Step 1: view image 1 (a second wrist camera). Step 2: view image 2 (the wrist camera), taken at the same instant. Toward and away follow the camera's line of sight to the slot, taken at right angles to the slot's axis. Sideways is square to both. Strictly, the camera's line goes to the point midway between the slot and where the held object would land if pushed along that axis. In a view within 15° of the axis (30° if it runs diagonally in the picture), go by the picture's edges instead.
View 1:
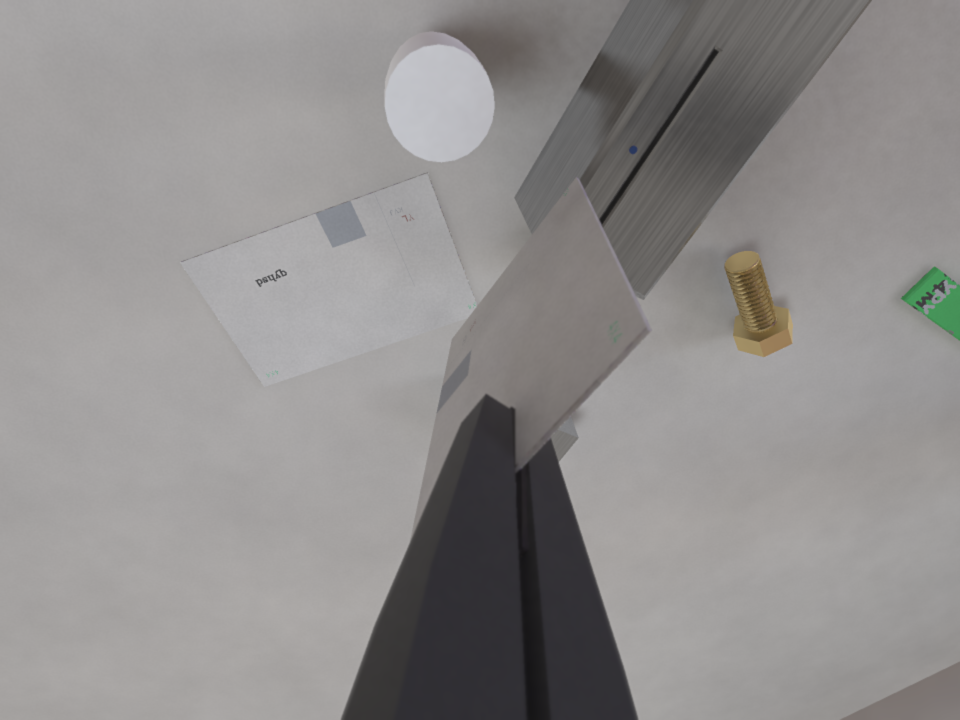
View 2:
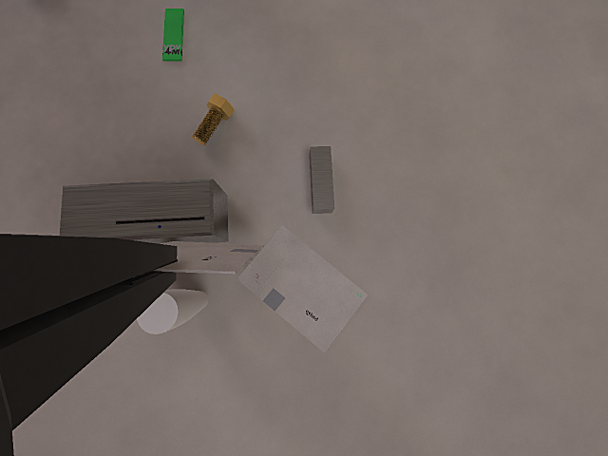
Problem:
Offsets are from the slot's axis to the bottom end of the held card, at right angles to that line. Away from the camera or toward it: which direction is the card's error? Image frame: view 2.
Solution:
Toward the camera.
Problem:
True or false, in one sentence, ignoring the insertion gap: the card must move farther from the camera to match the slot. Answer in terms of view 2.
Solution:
True, it must move farther from the camera.
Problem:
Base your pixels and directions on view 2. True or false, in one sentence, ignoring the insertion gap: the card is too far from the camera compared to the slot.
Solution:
False, it is not too far from the camera.
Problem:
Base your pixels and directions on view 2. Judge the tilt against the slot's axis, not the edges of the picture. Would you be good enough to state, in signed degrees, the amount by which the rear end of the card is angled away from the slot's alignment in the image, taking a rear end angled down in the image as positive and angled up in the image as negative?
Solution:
+10°
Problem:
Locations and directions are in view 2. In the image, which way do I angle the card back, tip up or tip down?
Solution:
Tip down
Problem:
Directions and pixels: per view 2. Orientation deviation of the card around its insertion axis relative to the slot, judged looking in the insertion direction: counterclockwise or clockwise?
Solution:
clockwise
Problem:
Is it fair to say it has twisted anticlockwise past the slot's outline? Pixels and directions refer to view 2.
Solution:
No
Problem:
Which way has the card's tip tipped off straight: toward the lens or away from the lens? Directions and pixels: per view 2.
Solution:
Away from the lens, by 4°.
